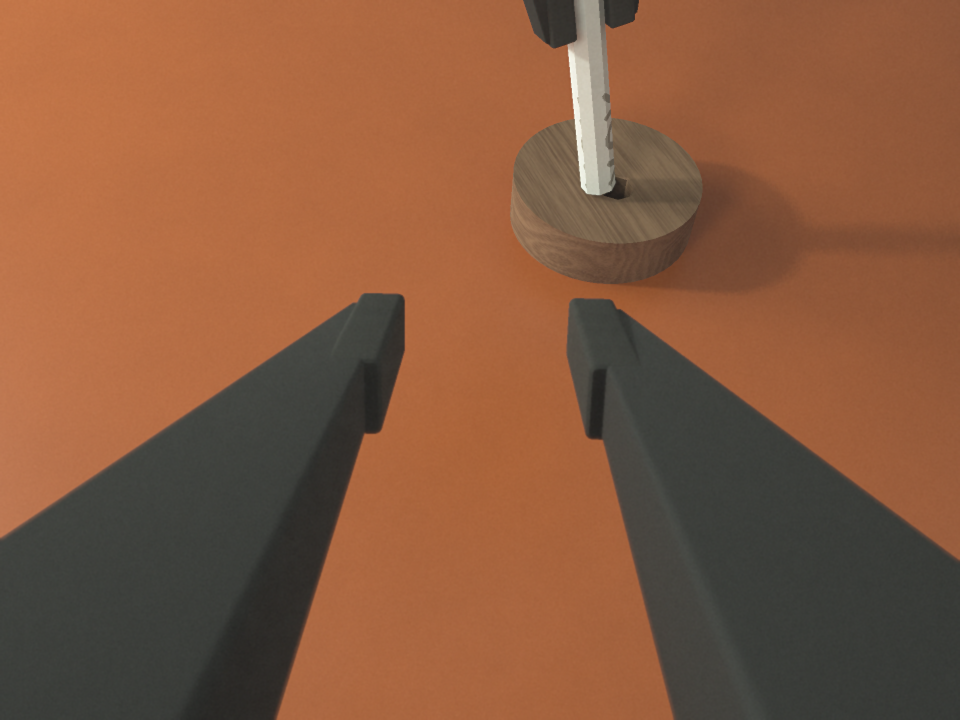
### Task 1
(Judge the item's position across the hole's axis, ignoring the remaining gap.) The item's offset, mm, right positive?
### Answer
-6 mm

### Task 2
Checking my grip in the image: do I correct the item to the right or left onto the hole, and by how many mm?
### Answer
Right, 6 mm

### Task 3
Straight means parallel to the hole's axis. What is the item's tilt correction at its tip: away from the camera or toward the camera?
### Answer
The tip needs 5° away from the camera.

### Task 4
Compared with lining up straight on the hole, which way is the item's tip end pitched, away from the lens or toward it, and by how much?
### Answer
Toward the lens, 5°

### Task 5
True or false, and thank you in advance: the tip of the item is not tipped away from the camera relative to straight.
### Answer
True

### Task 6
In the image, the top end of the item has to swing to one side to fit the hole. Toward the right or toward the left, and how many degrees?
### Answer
Toward the right, 12°

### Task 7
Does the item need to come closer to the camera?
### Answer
No.

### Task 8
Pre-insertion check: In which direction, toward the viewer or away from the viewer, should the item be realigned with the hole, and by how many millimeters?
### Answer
Away from the viewer, 3 mm

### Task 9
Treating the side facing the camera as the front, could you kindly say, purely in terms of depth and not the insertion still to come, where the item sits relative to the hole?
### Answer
In front of it
